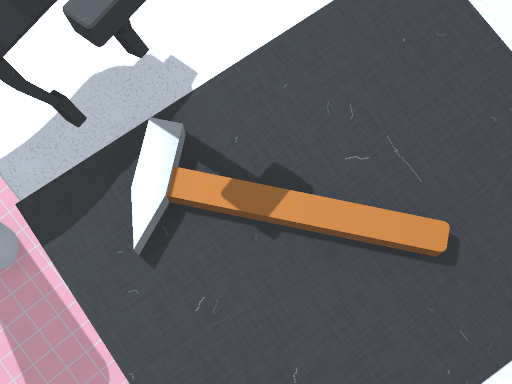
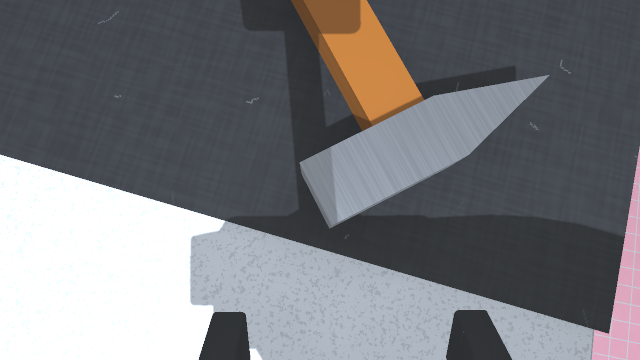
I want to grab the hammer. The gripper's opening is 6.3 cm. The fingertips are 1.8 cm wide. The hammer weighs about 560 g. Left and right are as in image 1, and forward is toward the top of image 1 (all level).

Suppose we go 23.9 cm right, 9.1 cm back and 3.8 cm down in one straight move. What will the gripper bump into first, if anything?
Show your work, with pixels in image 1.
Path of the gripper's tip: (107, 84) to (409, 209)
Height above the table: 4.9 cm to 1.0 cm
After 15.1 cm, a finger hits the hammer at (245, 192).
Answer: The hammer
